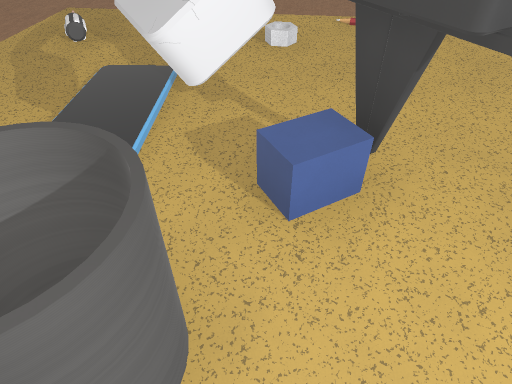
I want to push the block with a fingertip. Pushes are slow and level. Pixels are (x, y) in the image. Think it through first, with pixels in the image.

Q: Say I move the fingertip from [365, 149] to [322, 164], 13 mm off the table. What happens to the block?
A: Center of mass: [310, 162]
Looking along the push, its line passes 1 mm right of the center of mass.
That leaves almost no lever to turn it.
Answer: It slides along with almost no turn.
